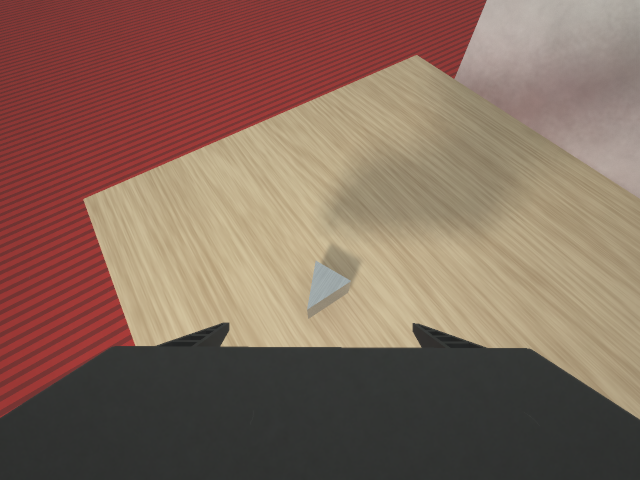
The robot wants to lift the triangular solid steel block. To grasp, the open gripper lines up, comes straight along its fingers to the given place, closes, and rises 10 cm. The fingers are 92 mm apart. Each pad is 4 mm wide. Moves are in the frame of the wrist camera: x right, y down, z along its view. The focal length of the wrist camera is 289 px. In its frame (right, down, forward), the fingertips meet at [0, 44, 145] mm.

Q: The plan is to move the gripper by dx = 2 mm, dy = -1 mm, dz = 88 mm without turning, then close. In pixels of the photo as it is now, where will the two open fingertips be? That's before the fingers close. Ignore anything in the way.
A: [266, 292] and [379, 292]

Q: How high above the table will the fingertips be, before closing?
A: 30 mm

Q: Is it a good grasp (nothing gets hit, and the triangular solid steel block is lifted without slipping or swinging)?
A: No

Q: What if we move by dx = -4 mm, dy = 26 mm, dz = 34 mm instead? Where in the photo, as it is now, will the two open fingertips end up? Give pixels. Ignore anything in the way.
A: [240, 351] and [389, 352]

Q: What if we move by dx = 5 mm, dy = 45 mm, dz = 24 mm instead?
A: [250, 390] and [407, 391]

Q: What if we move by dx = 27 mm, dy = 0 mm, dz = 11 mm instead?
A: [286, 320] and [456, 320]

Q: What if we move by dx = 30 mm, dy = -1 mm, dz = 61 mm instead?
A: [297, 299] and [426, 300]

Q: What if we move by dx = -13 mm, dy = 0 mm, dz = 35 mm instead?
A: [225, 309] and [373, 310]

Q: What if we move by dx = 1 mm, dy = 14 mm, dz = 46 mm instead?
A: [252, 327] and [392, 328]

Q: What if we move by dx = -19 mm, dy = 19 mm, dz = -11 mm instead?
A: [181, 374] and [380, 376]

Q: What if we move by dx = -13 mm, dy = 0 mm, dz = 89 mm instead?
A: [248, 293] and [361, 293]
